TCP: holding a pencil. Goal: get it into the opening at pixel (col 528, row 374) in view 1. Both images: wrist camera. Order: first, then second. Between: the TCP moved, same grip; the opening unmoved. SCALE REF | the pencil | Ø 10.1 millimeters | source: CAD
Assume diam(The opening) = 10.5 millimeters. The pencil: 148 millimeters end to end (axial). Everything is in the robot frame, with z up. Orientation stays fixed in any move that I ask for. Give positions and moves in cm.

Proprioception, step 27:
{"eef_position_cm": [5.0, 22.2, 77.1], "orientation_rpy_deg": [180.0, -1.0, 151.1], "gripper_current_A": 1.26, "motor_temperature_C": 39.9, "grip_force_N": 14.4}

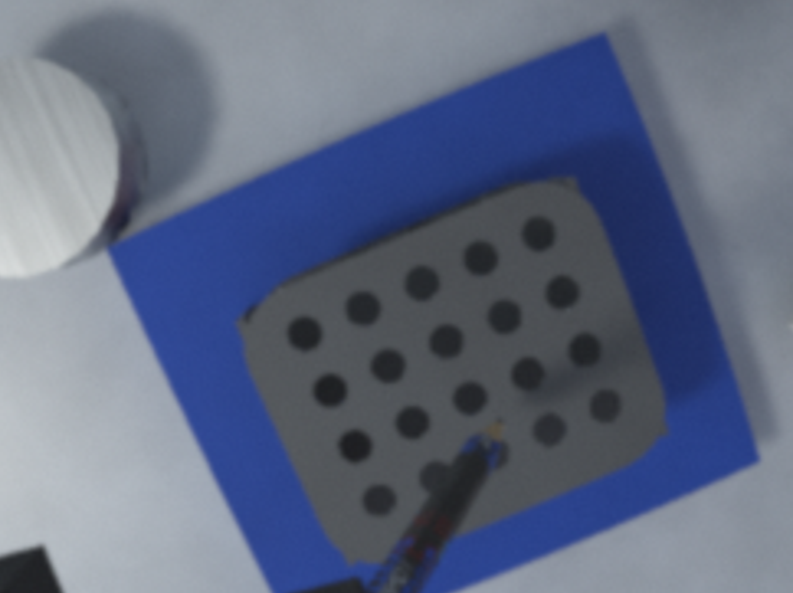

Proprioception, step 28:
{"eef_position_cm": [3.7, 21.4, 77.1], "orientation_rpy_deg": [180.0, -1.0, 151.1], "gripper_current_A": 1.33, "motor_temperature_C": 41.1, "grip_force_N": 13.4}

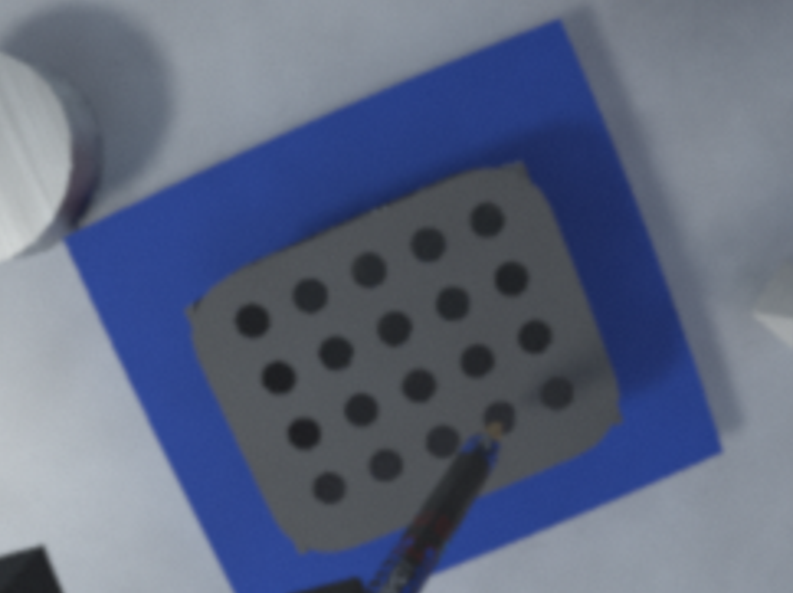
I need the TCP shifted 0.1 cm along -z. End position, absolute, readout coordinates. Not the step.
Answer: [3.7, 21.4, 77.0]
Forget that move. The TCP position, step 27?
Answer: [5.0, 22.2, 77.1]
